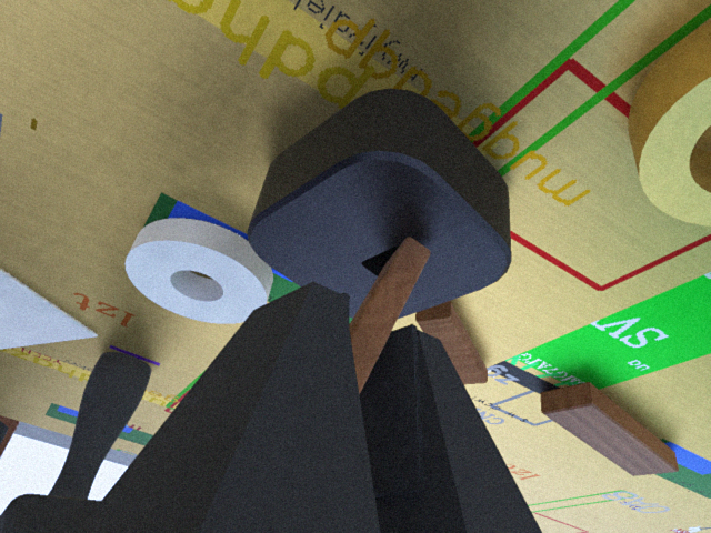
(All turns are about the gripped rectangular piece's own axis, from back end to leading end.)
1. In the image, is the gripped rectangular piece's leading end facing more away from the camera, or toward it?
Away
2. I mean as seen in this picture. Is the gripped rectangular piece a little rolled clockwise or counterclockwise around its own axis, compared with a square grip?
Counterclockwise
